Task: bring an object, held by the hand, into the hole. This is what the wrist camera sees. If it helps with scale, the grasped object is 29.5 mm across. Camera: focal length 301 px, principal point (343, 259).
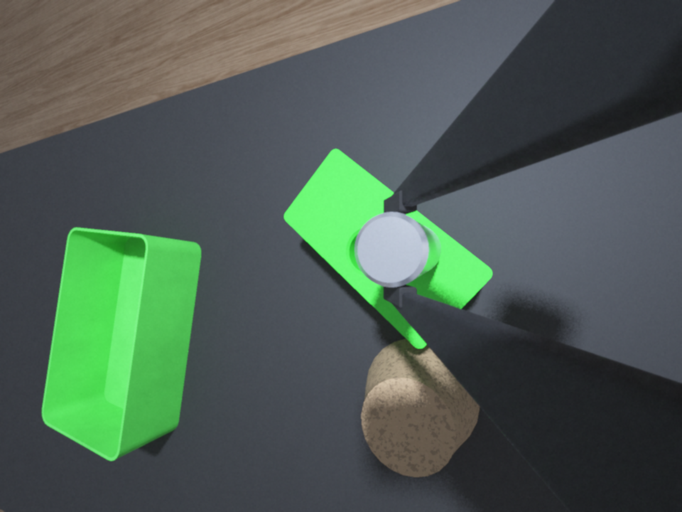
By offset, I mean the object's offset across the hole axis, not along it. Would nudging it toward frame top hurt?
No

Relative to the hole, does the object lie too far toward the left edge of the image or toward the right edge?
It lies too far toward the right edge.

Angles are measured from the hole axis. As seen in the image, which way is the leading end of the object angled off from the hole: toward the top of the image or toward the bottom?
top
